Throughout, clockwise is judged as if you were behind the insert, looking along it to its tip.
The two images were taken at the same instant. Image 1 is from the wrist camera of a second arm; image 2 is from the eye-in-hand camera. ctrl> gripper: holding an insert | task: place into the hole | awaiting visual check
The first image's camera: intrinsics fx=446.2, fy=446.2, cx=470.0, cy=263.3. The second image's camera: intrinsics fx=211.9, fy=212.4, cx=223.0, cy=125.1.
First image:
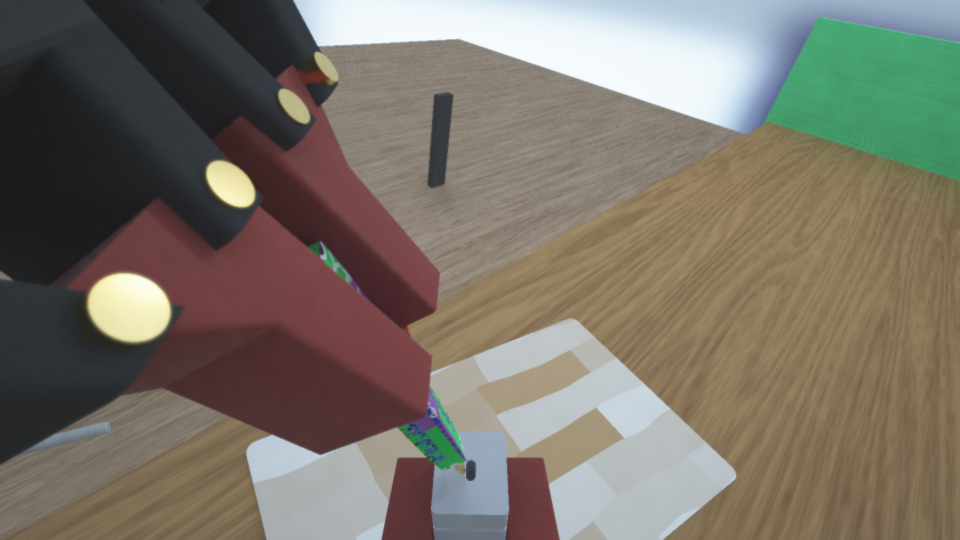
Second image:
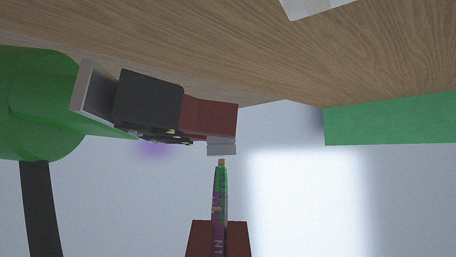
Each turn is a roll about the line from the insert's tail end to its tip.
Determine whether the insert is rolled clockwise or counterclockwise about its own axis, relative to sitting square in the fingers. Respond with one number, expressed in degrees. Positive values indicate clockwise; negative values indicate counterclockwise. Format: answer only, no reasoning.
-16.7

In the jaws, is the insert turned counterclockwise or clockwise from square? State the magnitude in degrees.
counterclockwise, 16.7°
